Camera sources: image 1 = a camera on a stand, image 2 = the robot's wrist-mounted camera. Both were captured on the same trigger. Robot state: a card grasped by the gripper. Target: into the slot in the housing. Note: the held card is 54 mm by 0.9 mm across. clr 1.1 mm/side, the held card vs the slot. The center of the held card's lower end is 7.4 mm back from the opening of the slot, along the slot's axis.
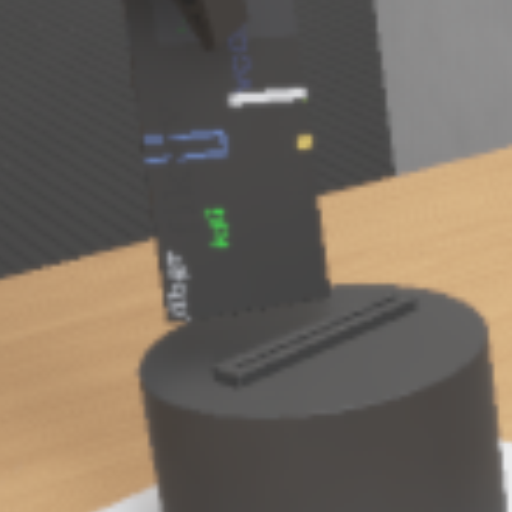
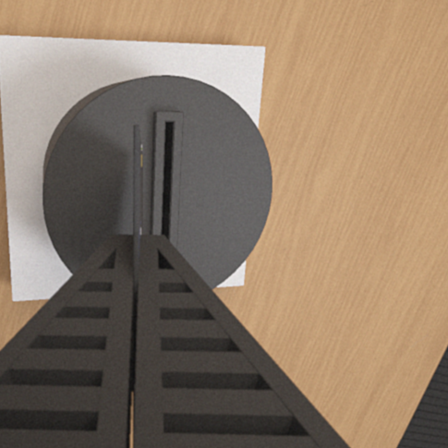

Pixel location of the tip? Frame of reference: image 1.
(251,310)

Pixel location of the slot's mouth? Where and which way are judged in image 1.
(316,330)

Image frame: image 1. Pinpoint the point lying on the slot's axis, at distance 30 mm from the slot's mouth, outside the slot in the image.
(301,221)

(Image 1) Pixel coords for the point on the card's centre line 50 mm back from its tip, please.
(225,117)

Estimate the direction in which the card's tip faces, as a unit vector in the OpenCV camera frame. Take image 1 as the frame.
[0.12, 0.99, 0.12]

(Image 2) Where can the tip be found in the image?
(141,234)

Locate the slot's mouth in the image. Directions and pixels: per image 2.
(166,197)

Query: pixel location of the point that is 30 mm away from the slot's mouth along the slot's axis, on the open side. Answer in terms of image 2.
(192,218)

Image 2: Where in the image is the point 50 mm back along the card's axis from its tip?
(139,256)

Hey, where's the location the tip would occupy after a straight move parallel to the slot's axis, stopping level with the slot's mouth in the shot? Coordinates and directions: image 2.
(137,228)

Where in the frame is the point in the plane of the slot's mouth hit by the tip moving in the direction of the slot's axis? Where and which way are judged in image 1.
(255,337)

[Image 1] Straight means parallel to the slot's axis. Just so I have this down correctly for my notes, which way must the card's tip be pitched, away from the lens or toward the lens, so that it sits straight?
Away

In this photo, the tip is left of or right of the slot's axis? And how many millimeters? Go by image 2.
left, 11.3 mm
